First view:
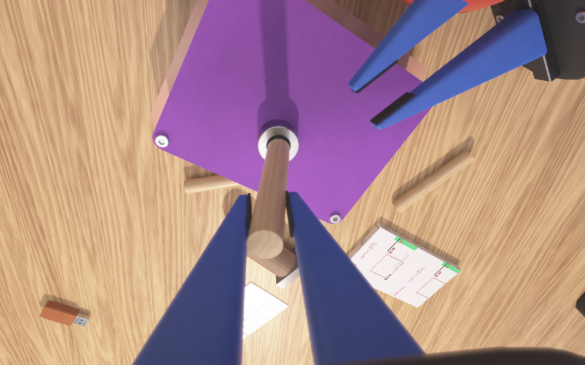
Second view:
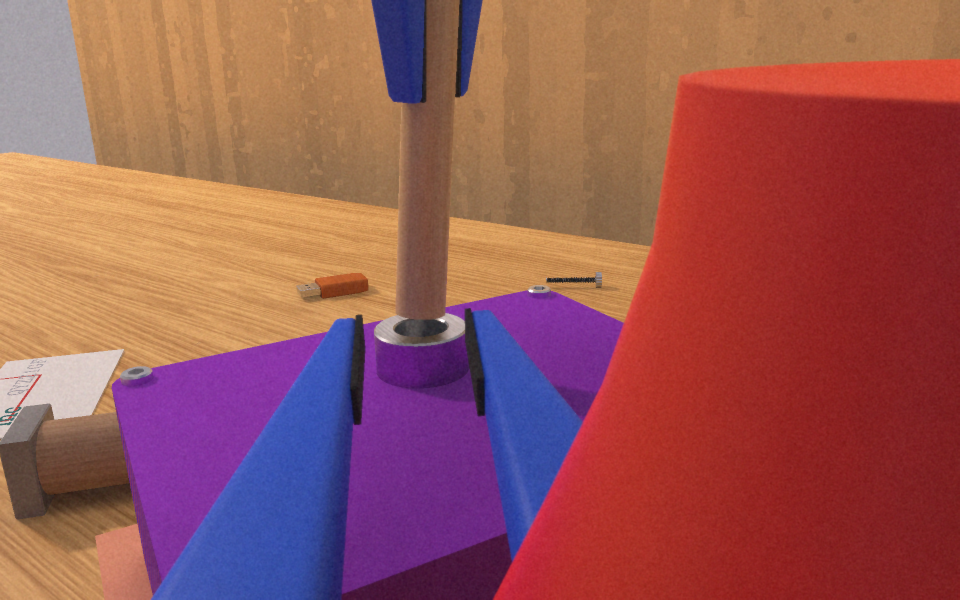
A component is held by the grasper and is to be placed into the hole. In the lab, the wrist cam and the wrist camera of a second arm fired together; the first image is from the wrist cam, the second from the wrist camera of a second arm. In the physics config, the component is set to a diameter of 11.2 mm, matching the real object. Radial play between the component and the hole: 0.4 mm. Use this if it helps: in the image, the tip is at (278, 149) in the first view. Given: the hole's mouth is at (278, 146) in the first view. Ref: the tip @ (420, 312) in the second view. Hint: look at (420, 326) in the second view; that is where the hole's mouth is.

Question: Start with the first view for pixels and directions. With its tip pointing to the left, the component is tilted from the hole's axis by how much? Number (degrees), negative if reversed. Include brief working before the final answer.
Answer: Tip at (278, 149)
50 mm back along its center line: (270, 203)
If it were straight, that would be at (286, 205)
The difference has a component of 14.7 px to the left
At about 2.72 px/mm, that's 14.7 / 2.72 = 5.4 mm
Its rear end leans asin(5.4 / 50) = 6° that way, so its tip points to the right
So: -6
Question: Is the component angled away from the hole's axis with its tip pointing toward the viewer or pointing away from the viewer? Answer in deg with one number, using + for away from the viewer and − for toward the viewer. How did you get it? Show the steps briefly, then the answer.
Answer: If it were straight, the component would be seen about 25° from end-on
It's seen about 24° from end-on
Its rear end leans 25 - 24 = 1° toward the viewer, so its tip points away from the viewer
So: 1
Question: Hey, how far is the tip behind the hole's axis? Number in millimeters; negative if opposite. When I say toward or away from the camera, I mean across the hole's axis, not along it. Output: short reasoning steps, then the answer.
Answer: The first view: tip at (278, 149), hole at (278, 146)
The second view: tip at (420, 312), hole at (420, 326)
Let g be the gap along the axis, d the offset away from the first view's camera, and s the offset to the right in the first view
s ≈ -0.2 mm
In the first view it looks 1.4 mm out along the axis: 0.41 g + 0.91 d = 1.4
In the second view it looks 3.1 mm out along the axis: 0.94 g + 0.17 d - 0.31 s = 3.1
Solving: g = 3.2 mm, d = 0.1 mm
So: 0.1
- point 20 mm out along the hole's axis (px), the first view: (281, 164)
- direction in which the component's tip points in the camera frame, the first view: [0.02, -0.49, 0.87]
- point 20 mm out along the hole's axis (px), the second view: (416, 240)
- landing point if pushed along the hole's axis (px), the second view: (421, 326)
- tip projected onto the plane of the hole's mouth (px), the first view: (278, 146)
